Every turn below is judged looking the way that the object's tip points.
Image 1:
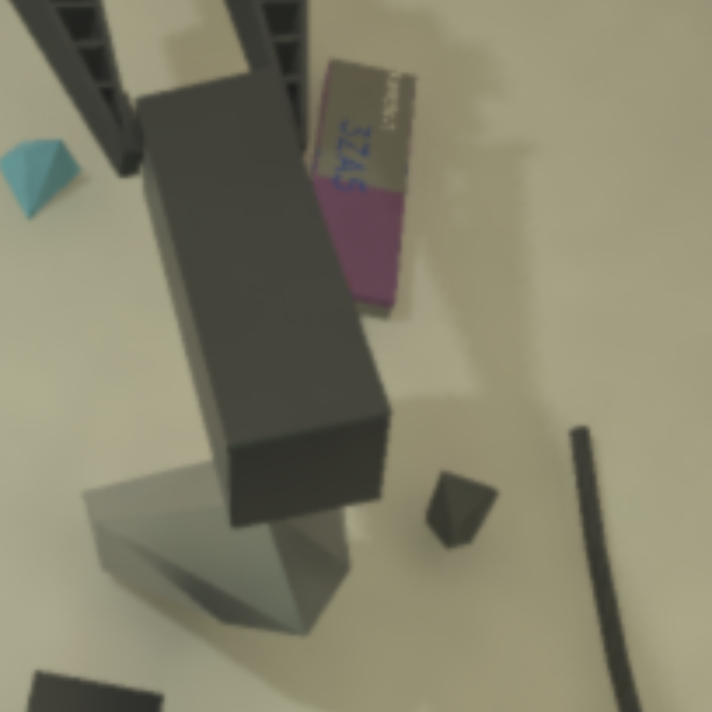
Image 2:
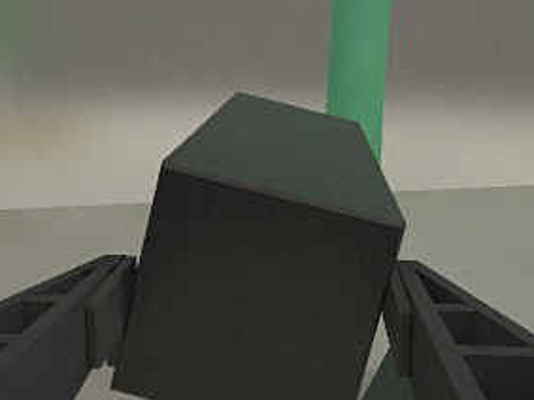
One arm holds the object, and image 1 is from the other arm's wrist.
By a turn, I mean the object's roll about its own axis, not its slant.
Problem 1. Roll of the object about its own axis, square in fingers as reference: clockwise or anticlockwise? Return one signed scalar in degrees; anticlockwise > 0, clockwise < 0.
-14
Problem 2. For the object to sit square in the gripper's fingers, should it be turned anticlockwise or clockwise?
Anticlockwise
